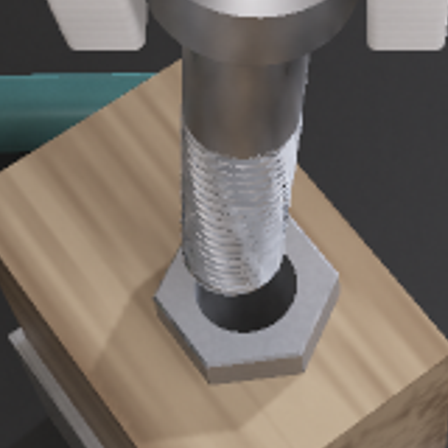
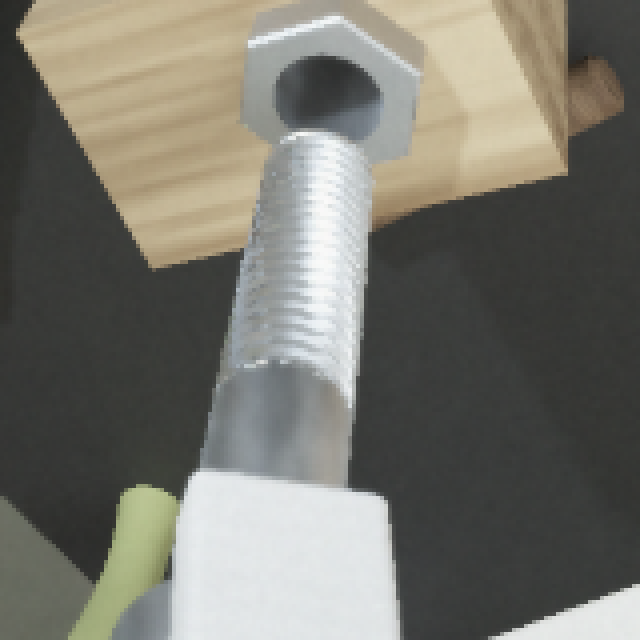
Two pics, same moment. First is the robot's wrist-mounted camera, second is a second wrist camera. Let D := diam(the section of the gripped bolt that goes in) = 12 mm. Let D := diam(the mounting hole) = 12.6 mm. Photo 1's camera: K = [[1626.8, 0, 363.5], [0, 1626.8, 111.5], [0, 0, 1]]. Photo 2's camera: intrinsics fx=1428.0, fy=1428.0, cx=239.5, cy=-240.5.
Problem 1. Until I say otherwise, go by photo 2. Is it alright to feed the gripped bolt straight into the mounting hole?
No. Tilt the gripped bolt's back end 2.3° to the left and 6.0° further from the camera, pivoting on its tip. Shift the gripped bolt 0.8 mm to the left and 0.7 mm nearer to the camera. Then slide it straight in.
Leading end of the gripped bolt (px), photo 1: [232, 249]
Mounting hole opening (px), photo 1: [245, 284]
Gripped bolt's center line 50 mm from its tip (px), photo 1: [247, 21]
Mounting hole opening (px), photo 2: [327, 101]
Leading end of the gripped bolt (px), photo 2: [318, 175]
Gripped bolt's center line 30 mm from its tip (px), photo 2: [287, 378]
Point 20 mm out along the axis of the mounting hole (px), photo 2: [300, 223]
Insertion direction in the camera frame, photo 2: [0.19, -0.39, 0.90]
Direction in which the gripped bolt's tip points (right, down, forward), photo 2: [0.14, -0.31, 0.94]
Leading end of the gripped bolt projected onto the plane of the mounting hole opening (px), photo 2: [333, 108]
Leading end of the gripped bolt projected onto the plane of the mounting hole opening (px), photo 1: [239, 290]
